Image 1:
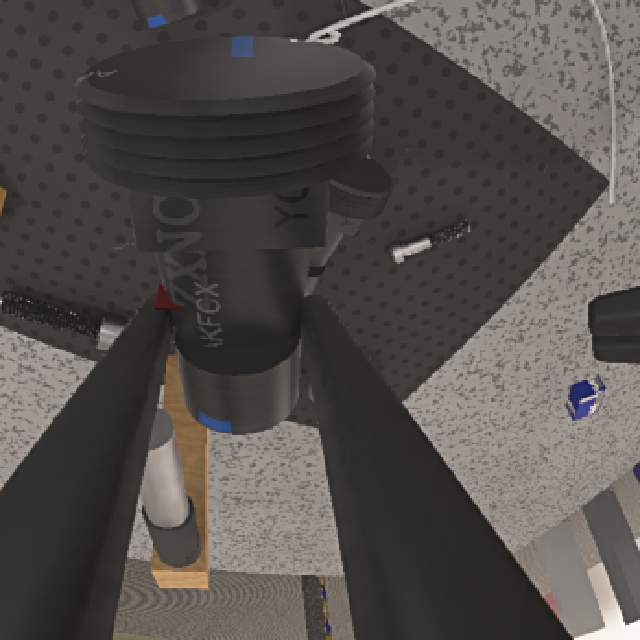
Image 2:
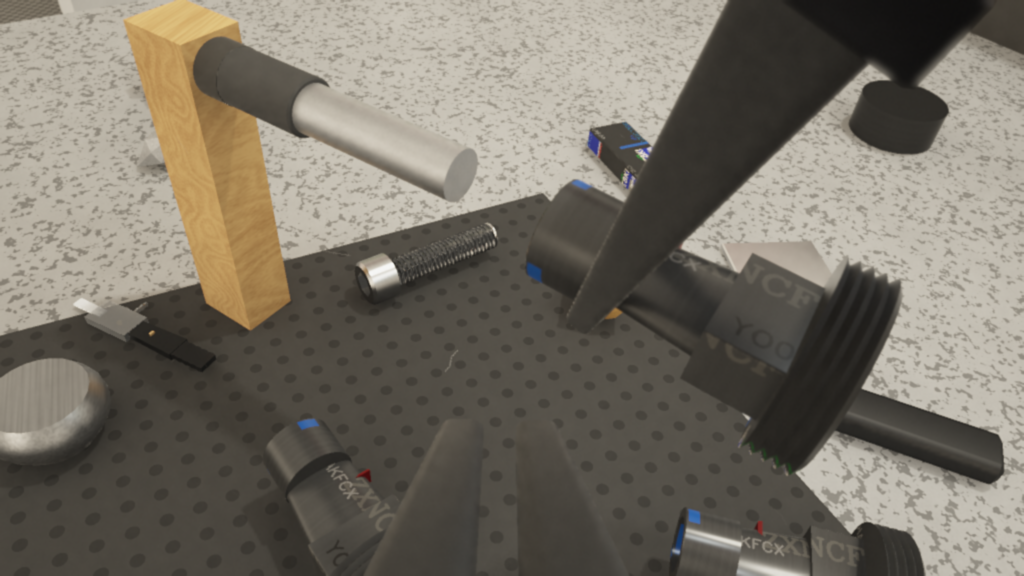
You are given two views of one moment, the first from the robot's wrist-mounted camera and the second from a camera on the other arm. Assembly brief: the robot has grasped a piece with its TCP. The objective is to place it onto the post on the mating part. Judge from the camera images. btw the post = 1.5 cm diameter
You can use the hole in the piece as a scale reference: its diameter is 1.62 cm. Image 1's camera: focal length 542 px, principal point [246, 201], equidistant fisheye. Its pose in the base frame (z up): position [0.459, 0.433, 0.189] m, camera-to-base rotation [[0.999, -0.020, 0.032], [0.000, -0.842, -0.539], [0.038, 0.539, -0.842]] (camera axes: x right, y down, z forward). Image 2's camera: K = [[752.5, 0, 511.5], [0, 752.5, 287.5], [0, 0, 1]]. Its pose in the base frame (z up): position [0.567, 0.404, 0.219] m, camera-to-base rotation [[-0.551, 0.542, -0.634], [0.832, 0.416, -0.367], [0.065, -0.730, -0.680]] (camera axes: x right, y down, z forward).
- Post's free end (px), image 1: [146, 428]
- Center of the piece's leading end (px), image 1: [240, 391]
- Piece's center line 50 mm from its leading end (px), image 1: [227, 139]
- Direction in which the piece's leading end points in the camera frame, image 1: [0.03, 0.89, 0.46]
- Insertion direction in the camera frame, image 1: [0.00, 0.84, 0.54]
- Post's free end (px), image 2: [461, 175]
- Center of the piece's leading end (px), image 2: [553, 227]
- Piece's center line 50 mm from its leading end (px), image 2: [786, 349]
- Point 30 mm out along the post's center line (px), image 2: [560, 220]
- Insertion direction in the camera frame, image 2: [-0.83, -0.42, 0.37]
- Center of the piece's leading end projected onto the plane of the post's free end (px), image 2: [395, 156]
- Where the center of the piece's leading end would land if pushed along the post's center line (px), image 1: [241, 488]

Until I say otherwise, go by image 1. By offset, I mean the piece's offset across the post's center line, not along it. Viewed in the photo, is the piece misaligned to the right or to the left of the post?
Right

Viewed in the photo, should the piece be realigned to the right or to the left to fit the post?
Left

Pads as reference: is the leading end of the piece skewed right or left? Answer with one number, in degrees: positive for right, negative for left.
3

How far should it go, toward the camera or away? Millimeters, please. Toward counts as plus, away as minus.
-22.3 mm

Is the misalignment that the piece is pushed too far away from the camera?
No

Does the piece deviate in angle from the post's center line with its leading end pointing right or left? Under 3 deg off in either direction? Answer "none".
none

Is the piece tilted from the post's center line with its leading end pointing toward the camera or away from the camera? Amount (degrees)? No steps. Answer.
Toward, 6 deg

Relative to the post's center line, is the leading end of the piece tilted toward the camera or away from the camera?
Toward
